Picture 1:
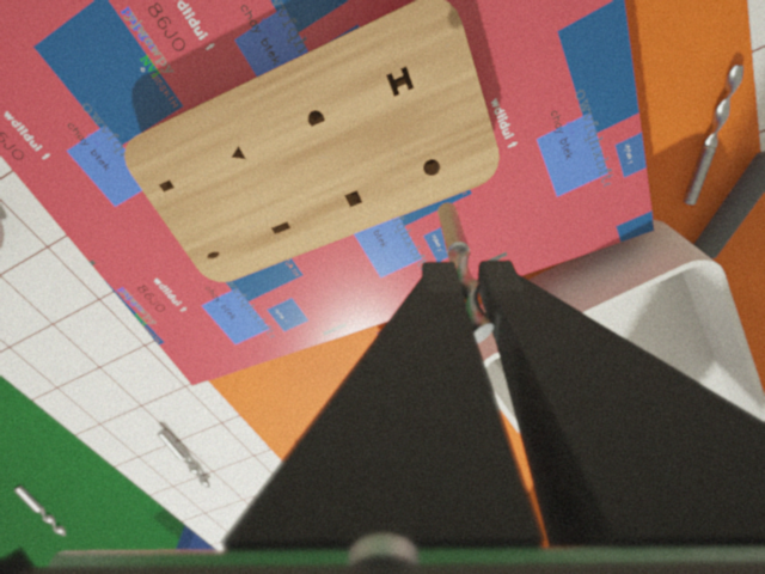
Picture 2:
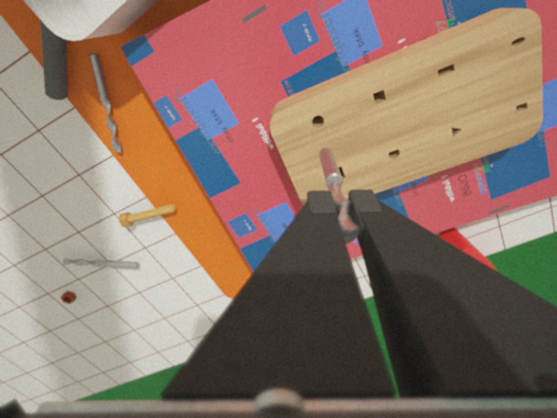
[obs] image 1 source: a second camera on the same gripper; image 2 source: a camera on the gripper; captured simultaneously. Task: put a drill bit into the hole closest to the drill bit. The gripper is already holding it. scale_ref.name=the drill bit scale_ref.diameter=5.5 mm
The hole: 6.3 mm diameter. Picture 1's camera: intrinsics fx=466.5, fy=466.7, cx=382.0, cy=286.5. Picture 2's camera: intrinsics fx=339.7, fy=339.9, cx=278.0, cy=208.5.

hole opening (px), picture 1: [431, 167]
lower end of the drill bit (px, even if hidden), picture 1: [447, 211]
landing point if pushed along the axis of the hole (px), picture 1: [434, 167]

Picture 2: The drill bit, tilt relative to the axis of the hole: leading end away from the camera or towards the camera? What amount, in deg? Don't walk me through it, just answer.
away, 1°

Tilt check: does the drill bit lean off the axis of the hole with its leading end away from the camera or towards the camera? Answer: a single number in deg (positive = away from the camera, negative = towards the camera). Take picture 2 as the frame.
1
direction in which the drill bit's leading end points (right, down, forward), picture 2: [0.01, -0.50, 0.87]
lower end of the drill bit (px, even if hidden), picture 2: [325, 153]
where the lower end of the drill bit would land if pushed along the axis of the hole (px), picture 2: [316, 121]
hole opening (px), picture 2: [318, 121]
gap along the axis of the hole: 42.6 mm
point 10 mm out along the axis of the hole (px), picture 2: [319, 127]
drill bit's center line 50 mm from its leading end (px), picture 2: [346, 221]
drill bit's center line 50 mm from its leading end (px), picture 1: [475, 311]
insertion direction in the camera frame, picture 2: [0.01, -0.51, 0.86]

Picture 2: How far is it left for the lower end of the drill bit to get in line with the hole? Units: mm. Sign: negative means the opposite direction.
-0.9
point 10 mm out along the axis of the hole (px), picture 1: [434, 176]
